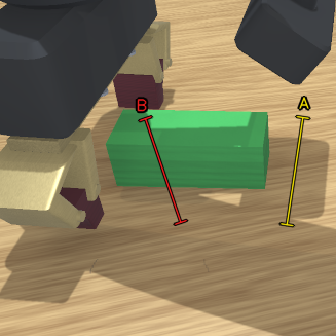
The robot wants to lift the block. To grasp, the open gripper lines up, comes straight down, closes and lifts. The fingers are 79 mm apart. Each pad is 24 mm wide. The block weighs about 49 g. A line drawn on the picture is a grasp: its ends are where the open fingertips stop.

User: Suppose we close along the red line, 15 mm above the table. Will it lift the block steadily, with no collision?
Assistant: Yes.
